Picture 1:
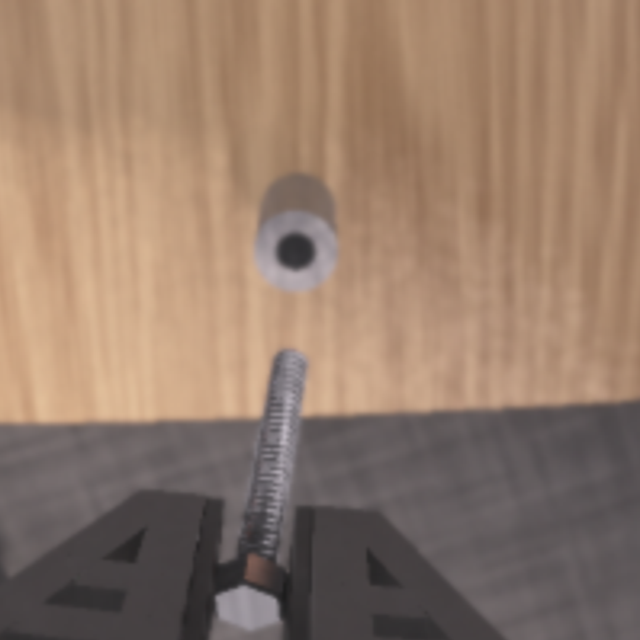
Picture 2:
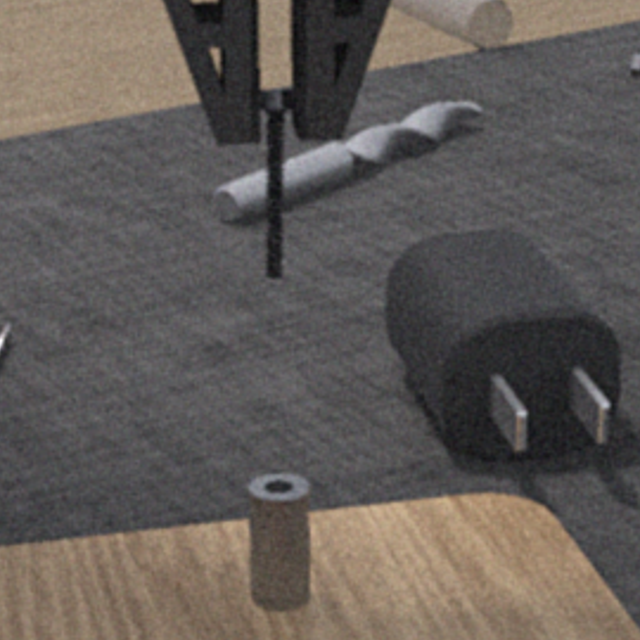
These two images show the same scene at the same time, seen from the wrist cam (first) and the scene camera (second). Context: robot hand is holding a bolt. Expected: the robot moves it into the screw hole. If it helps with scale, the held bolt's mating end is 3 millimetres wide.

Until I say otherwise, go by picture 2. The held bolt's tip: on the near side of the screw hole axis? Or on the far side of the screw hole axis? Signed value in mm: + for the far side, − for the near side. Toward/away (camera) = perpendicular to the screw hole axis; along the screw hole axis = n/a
+1
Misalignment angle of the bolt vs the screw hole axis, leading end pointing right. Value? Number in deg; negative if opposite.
-1
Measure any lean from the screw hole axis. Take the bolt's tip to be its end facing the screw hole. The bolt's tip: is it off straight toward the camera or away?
Toward, by 22°.
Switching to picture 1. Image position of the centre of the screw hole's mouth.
(295, 251)
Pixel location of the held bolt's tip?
(290, 361)
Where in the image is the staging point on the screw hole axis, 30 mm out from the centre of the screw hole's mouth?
(288, 356)
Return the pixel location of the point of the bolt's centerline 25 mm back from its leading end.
(247, 607)
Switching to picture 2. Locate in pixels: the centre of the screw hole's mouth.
(279, 486)
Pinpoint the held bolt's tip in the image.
(274, 281)
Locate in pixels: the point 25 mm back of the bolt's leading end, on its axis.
(275, 90)
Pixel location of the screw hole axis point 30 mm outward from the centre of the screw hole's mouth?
(275, 280)
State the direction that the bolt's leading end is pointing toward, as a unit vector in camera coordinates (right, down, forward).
[-0.01, 1.00, 0.00]
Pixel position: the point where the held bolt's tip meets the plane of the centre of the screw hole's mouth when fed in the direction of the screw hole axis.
(277, 485)
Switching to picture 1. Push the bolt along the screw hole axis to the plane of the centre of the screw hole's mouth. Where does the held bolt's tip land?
(296, 257)
